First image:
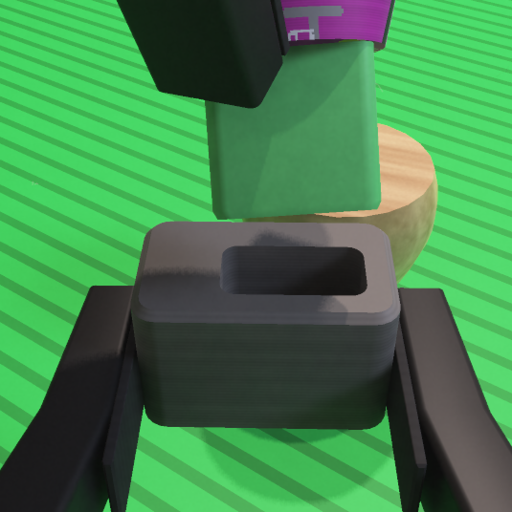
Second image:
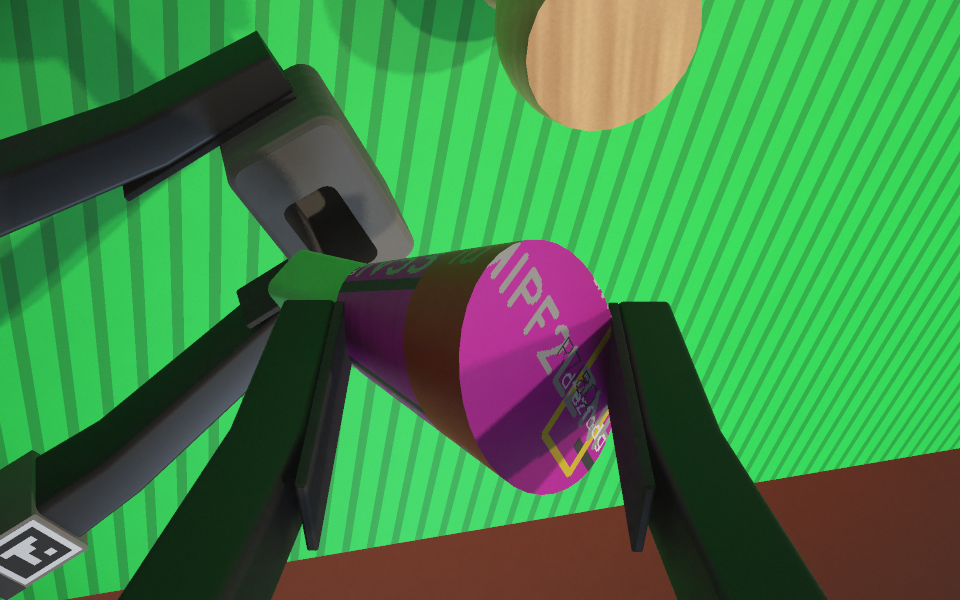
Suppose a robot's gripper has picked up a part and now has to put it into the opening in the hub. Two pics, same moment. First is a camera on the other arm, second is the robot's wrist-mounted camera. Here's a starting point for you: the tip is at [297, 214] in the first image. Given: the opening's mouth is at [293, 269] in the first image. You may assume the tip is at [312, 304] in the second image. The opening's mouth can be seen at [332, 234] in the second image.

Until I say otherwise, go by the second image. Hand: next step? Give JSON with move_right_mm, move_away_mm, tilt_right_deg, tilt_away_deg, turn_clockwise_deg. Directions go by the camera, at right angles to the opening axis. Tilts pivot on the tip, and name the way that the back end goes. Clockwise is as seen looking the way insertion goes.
{"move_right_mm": 7.3, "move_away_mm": -2.0, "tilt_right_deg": -32, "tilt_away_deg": 15, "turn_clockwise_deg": -1}
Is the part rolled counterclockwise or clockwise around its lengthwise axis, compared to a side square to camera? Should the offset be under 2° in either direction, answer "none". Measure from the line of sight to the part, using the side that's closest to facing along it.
Clockwise
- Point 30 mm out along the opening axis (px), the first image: [299, 68]
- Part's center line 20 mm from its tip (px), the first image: [286, 44]
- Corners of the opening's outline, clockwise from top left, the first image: [222, 245], [362, 247], [368, 296], [218, 294]
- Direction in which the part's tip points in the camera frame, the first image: [0.07, 0.99, 0.10]
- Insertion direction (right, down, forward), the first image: [0.00, 0.76, 0.65]
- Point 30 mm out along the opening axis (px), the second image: [370, 338]
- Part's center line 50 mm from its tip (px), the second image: [536, 369]
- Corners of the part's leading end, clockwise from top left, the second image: [301, 247], [355, 318], [323, 358], [263, 288]
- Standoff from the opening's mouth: 14.9 mm
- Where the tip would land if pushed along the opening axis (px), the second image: [297, 254]
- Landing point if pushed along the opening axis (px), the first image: [294, 306]
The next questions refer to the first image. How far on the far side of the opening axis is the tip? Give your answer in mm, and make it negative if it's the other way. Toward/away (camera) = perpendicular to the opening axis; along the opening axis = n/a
-7.6
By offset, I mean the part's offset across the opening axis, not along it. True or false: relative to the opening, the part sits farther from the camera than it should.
False
